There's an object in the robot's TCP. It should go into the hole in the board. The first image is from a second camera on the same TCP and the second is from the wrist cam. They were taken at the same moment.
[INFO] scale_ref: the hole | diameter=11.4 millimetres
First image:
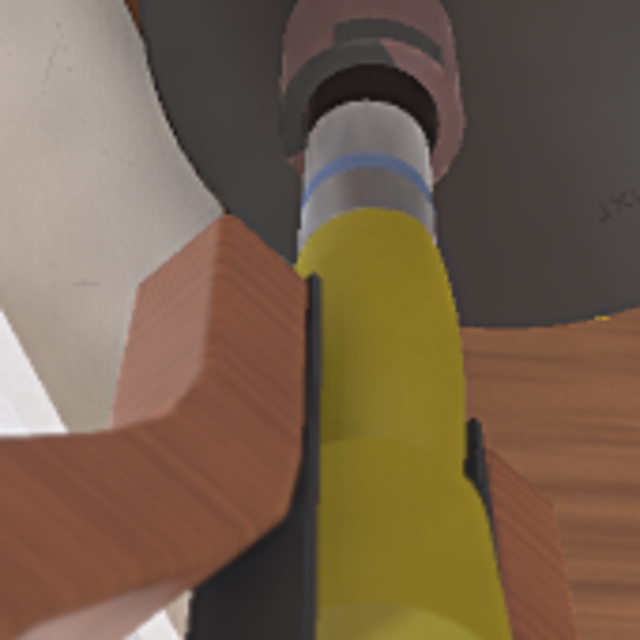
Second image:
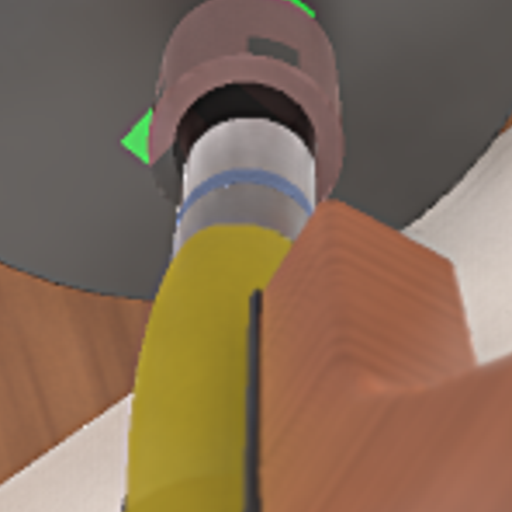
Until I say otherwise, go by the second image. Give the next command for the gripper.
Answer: It's lined up and straight, so guide it straight in.
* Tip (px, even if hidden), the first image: [366, 149]
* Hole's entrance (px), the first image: [371, 125]
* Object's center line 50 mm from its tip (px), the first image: [369, 564]
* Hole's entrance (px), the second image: [245, 149]
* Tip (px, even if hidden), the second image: [250, 172]
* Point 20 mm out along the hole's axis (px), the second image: [239, 269]
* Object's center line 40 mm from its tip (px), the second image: [233, 494]
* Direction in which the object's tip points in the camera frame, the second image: [0.03, -0.32, 0.95]
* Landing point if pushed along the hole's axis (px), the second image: [250, 153]
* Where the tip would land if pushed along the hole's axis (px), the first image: [366, 129]
